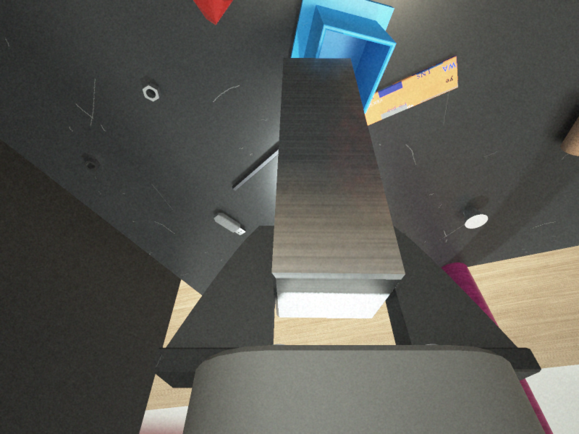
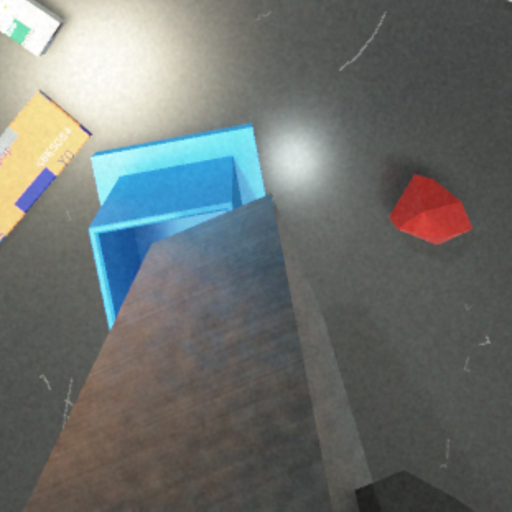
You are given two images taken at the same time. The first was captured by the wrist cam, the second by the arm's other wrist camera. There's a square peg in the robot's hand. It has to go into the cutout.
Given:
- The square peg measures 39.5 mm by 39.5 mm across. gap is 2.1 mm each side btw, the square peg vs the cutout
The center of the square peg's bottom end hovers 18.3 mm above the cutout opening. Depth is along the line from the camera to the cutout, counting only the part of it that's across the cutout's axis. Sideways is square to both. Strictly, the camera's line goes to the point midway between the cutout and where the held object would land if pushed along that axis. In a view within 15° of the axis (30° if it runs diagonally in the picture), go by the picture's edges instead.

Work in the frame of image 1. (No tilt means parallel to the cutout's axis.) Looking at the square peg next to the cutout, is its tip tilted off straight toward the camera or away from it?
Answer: Its tip is tilted off toward the camera.
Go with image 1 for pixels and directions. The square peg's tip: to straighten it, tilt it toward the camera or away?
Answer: Away, by 5°.
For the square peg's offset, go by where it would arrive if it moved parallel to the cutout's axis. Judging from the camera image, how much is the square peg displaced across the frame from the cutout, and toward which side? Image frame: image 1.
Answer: 22.8 mm toward the left
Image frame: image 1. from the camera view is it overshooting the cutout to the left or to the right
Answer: to the left
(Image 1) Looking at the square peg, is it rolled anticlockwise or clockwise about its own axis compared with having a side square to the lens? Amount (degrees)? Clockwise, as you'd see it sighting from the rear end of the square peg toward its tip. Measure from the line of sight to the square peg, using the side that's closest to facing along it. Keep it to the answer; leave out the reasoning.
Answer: 8° clockwise
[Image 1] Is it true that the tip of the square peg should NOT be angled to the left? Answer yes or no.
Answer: no
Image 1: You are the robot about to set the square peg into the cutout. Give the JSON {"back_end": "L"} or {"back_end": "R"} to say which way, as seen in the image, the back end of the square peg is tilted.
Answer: {"back_end": "L"}
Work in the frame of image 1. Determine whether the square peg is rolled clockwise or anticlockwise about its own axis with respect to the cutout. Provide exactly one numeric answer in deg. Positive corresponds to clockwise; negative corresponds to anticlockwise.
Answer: -12
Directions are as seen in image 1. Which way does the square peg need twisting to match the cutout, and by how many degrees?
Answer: Clockwise, 12°
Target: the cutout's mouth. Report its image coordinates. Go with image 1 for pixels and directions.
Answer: (347, 74)
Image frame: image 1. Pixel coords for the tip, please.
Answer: (314, 89)
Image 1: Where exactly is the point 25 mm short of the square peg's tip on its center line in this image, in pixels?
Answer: (316, 111)
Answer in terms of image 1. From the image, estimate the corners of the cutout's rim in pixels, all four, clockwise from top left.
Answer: (326, 30), (391, 46), (363, 110), (308, 98)
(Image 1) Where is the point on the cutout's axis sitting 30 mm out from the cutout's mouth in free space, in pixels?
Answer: (354, 93)
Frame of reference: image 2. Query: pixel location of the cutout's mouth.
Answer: (174, 286)
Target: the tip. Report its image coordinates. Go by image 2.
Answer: (236, 278)
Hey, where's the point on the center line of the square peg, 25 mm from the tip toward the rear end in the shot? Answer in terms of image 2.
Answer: (235, 312)
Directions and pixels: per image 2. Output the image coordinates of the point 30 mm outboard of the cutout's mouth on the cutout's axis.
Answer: (163, 336)
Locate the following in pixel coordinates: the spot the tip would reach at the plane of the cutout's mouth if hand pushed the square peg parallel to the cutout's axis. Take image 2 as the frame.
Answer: (236, 253)
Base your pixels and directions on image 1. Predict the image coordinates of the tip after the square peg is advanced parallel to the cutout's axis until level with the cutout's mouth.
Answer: (312, 78)
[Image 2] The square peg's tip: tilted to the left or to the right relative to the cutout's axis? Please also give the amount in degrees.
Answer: 1° right
